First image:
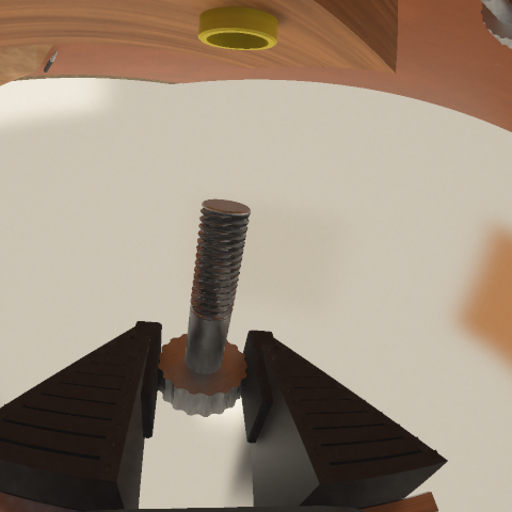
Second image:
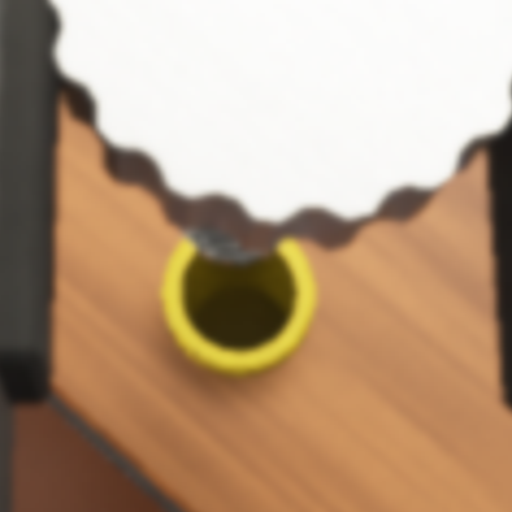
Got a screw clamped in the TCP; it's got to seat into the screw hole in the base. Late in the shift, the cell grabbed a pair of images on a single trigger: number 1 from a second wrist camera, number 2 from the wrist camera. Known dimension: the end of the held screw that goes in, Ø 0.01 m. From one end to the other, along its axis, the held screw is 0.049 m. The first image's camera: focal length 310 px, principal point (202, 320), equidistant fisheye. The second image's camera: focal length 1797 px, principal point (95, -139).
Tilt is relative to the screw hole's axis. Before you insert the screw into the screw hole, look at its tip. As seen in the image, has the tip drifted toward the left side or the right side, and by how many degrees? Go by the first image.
The right side, 4 degrees
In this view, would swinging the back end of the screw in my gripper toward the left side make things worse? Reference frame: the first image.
Yes
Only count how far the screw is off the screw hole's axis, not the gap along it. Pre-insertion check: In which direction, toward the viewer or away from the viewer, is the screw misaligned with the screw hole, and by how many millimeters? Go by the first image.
Away from the viewer, 2 mm
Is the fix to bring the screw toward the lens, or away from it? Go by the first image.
Toward the lens, 2 mm.
